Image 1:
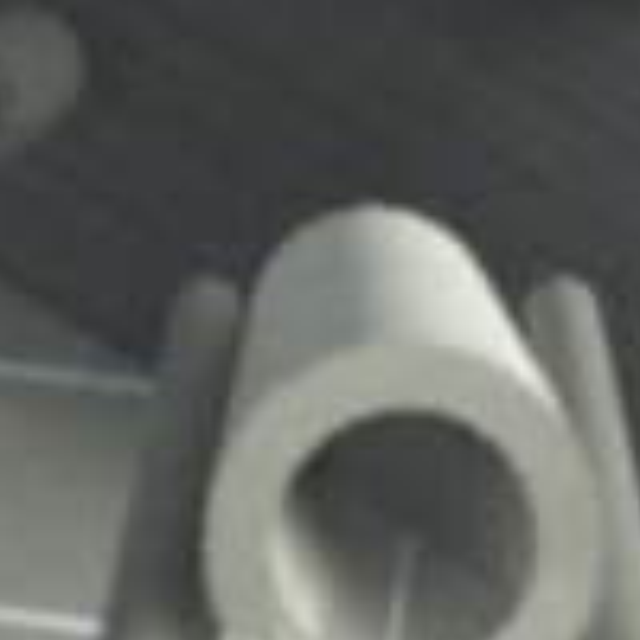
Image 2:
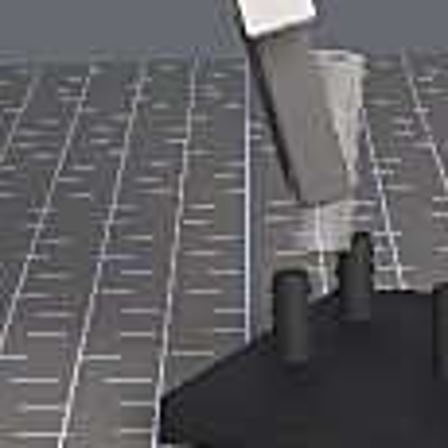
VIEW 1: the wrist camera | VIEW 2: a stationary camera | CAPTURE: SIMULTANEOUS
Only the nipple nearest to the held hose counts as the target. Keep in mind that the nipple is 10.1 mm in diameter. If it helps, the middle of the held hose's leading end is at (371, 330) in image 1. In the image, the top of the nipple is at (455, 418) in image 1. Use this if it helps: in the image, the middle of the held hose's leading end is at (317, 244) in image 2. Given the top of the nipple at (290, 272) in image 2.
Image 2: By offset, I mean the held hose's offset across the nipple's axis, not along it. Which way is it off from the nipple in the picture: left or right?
Right
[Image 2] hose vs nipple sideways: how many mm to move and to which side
6.4 mm, left
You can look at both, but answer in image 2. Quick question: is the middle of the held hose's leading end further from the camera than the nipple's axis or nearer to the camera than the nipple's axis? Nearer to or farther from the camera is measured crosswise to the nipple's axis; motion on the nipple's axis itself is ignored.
further
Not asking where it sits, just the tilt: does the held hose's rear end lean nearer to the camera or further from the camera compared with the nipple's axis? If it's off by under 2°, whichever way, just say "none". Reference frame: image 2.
none
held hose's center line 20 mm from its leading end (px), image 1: (382, 398)
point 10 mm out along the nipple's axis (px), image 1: (462, 469)
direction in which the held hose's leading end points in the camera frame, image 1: [-0.04, 0.03, 1.00]
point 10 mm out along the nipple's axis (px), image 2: (289, 231)
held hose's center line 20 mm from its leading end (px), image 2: (323, 162)
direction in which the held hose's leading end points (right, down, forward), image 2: [-0.05, 0.97, 0.25]
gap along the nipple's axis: 5.1 mm
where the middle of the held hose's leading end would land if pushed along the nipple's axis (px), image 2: (317, 264)
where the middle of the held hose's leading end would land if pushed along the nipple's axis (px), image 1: (371, 310)
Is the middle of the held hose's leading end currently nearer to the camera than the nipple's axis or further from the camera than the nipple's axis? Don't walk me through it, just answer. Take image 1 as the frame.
nearer
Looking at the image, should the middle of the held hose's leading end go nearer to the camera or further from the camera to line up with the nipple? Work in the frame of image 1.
further
